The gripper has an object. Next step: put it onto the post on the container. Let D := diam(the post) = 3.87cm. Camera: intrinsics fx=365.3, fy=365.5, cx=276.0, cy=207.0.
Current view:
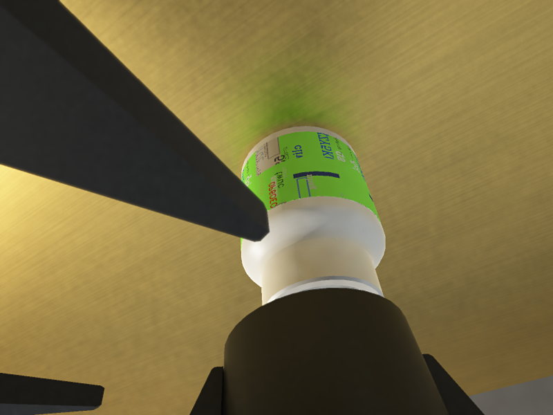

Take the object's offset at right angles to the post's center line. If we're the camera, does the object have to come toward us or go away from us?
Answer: away from us
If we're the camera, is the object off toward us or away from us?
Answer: toward us
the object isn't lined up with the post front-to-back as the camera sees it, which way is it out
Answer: forward, toward the camera
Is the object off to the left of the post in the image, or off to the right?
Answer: It's off to the left.
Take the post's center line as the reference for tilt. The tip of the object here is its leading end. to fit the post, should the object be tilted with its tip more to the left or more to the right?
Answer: right
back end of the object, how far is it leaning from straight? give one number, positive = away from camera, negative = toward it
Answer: -7°
